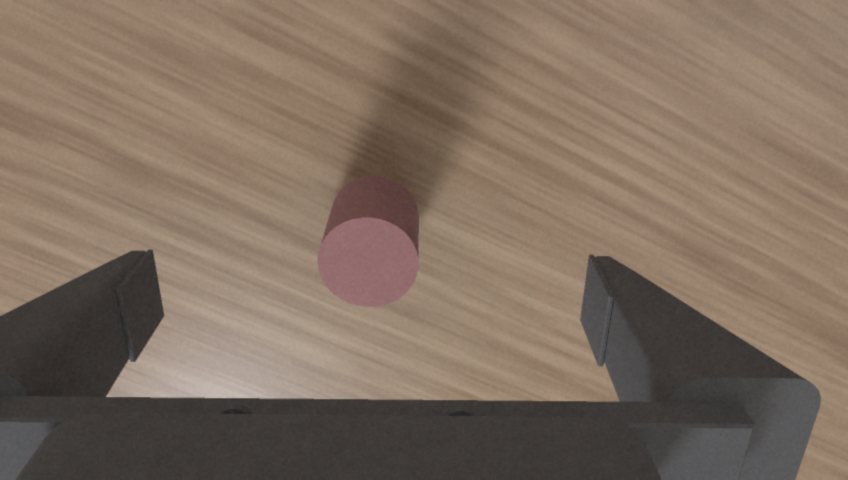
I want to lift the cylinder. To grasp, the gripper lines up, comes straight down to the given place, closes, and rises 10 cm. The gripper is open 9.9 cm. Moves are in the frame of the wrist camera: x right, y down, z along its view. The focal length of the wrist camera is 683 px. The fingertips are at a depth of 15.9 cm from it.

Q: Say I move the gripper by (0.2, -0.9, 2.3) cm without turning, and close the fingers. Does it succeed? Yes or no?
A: Yes
